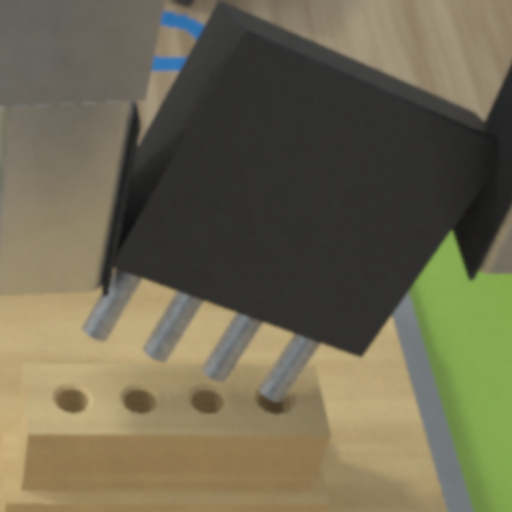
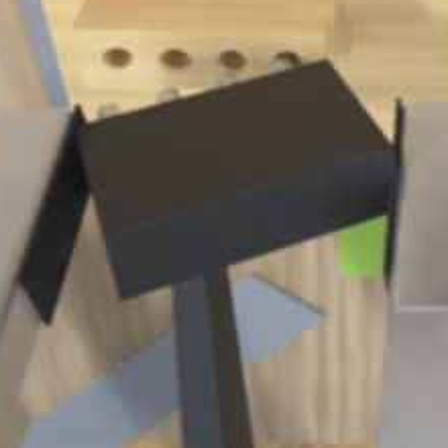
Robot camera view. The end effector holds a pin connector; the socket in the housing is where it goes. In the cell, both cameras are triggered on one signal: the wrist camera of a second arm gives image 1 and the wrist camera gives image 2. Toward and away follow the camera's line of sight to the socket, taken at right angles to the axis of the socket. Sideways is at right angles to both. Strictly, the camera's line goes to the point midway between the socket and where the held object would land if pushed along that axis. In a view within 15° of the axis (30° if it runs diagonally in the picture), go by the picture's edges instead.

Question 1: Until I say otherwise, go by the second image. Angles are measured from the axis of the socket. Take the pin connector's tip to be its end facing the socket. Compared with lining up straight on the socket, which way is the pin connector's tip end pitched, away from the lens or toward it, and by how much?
Away from the lens, 24°
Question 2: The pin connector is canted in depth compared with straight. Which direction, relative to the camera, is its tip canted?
Away from the camera
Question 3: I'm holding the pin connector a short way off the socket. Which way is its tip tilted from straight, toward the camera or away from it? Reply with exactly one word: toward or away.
away
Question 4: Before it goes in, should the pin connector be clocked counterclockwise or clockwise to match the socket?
clockwise
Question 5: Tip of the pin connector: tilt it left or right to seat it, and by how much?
Right by 17°
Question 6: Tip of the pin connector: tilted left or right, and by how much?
Left by 17°
